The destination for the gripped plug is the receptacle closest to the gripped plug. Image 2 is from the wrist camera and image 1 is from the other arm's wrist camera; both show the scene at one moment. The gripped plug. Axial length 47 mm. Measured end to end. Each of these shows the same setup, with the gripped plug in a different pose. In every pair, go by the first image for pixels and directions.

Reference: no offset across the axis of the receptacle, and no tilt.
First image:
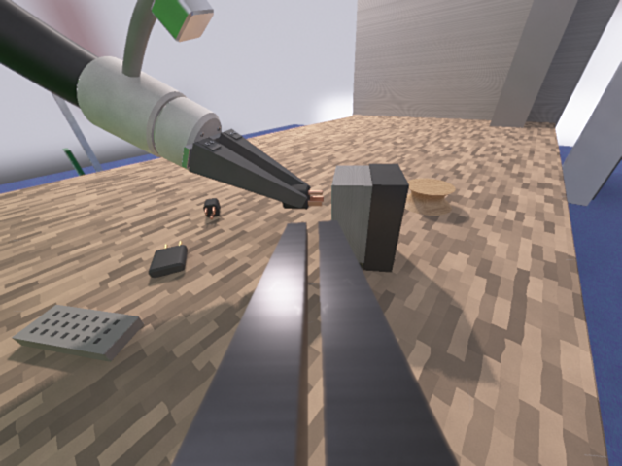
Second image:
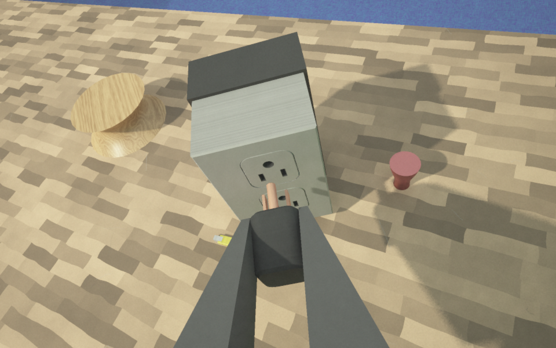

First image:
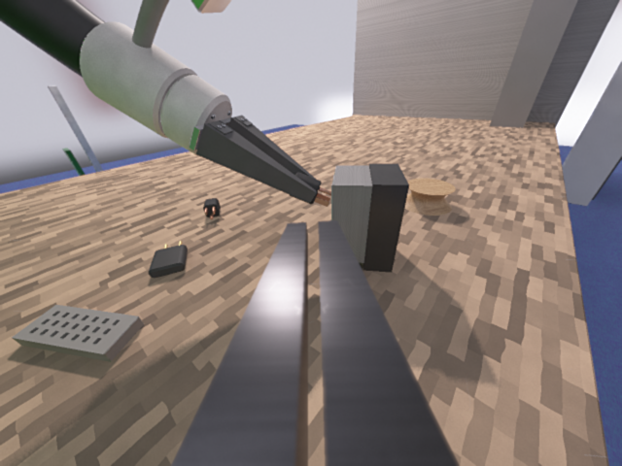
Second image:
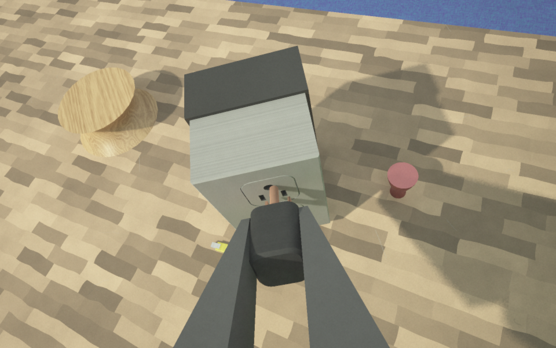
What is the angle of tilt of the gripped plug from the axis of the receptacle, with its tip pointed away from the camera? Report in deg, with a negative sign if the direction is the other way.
8
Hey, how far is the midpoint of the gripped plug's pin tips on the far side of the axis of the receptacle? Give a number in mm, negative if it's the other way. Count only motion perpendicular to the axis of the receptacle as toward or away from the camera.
-2.3
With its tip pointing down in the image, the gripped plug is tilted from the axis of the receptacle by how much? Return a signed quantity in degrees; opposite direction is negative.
20
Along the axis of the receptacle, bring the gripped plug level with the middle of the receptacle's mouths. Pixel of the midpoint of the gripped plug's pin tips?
(333, 198)

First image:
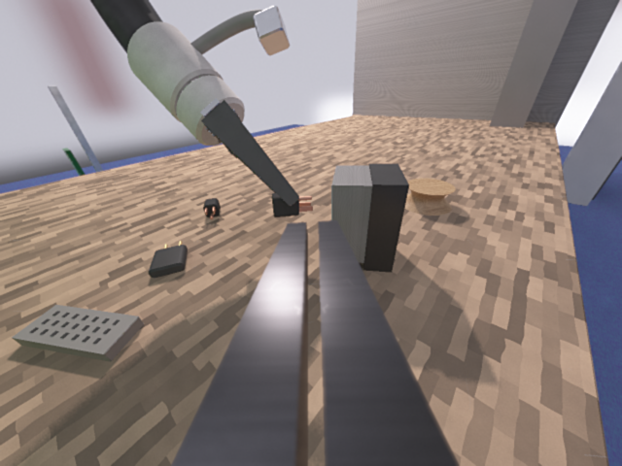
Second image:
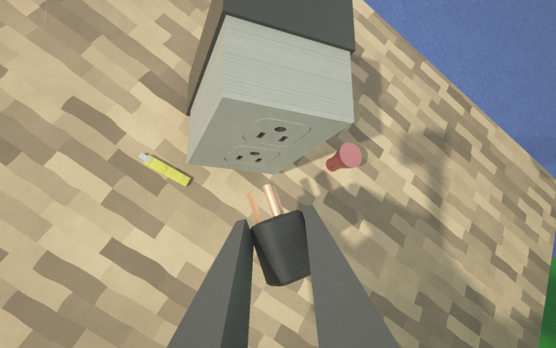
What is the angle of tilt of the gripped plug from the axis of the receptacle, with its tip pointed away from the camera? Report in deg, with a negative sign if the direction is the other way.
20
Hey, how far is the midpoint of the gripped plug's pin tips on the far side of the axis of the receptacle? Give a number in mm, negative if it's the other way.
6.5
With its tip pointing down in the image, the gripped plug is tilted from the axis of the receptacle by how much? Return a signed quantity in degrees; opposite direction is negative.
-6
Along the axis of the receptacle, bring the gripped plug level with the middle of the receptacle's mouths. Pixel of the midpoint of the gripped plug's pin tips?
(333, 203)

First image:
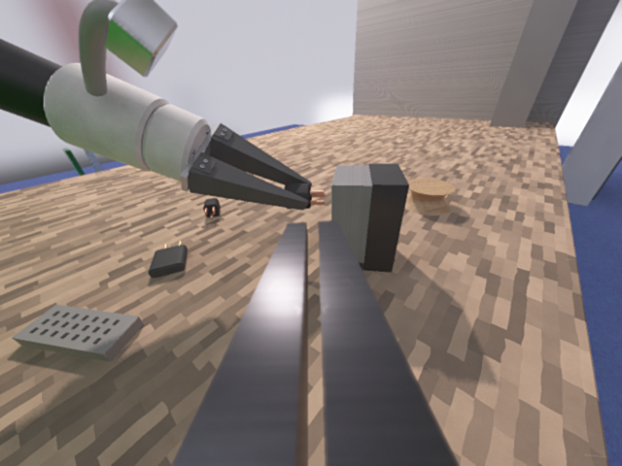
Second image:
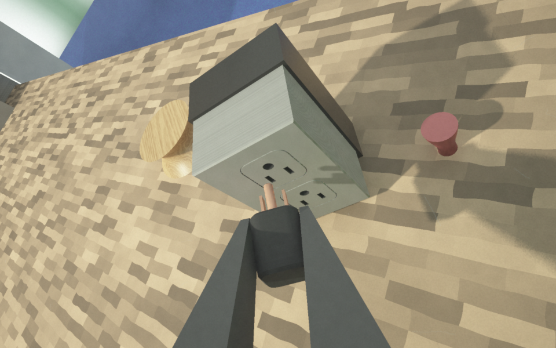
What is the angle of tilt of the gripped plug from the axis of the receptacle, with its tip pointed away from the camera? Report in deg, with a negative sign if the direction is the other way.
2
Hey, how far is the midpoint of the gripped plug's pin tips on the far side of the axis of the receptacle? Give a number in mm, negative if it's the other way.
3.1
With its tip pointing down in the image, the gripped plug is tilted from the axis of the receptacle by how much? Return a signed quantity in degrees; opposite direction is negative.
-3
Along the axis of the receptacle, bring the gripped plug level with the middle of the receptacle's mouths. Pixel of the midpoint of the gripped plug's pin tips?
(333, 195)

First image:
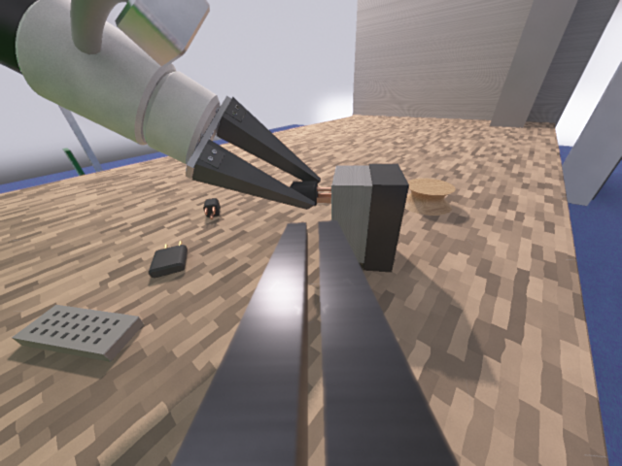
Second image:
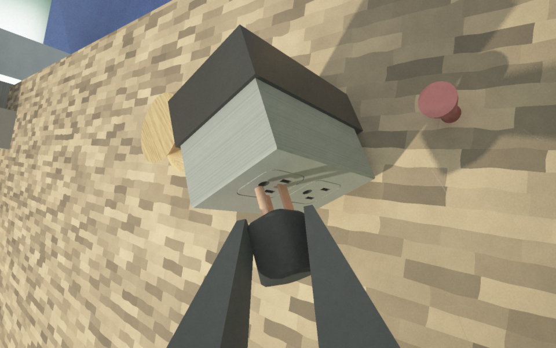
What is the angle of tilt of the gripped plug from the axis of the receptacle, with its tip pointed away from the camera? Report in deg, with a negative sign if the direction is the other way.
1
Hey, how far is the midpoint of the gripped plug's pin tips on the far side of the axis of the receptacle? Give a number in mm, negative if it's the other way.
-1.6
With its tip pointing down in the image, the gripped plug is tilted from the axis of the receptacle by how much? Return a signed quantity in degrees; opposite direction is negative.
0
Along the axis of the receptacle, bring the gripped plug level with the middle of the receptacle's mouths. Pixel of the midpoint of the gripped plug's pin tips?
(333, 194)
